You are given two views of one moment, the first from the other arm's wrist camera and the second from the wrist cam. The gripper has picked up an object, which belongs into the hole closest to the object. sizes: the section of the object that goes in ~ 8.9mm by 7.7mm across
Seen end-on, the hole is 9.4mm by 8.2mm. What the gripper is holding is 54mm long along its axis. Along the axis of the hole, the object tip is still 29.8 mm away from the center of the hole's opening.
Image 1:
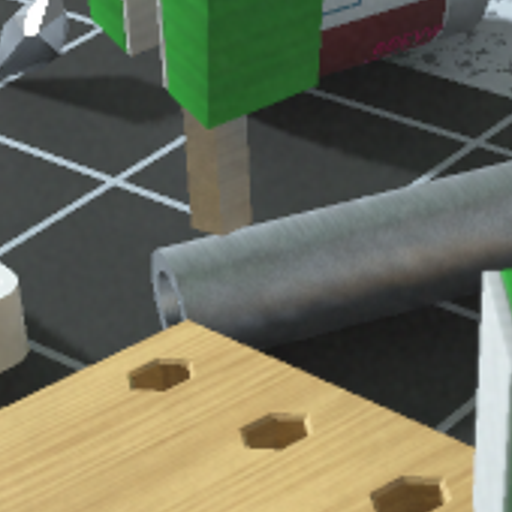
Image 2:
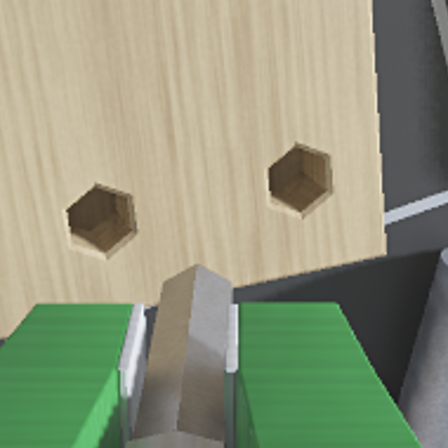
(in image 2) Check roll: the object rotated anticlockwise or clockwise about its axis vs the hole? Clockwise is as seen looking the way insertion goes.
clockwise
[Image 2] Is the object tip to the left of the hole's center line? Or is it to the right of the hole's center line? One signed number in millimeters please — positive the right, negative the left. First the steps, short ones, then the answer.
Leading end at [197, 299], hole at [100, 221]
Gap along the axis ≈ 29.8 mm
Pushed straight in, it lands at [138, 221]
Its miss has a component of 37.8 px to the right
Scale that way ≈ 7.47 px/mm
Offset = 37.8 / 7.47 = 5.1 mm
=> 5.1
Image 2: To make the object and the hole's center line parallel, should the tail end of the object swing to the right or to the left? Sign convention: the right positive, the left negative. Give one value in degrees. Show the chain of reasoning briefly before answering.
Leading end at [197, 299]
30 mm back along its center line: [185, 406]
If it were straight, that would be at [283, 410]
The difference has a component of 94.0 px to the left
At about 10.4 px/mm, that's 94.0 / 10.4 = 9.0 mm
Its tail end leans asin(9.0 / 30) = 17° that way, so its leading end points to the right
=> 17
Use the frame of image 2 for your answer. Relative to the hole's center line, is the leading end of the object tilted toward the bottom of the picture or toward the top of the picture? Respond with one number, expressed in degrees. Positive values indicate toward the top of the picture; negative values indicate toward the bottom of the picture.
-2
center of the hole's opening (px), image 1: [276, 430]
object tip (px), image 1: [221, 218]
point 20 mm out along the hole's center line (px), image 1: [250, 297]
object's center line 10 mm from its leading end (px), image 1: [217, 156]
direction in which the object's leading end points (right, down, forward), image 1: [0.06, 0.71, 0.70]
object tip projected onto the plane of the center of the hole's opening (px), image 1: [259, 417]
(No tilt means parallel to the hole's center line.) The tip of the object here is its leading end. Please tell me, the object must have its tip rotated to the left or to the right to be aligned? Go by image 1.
To the right.
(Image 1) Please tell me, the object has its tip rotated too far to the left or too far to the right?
Too far to the left.
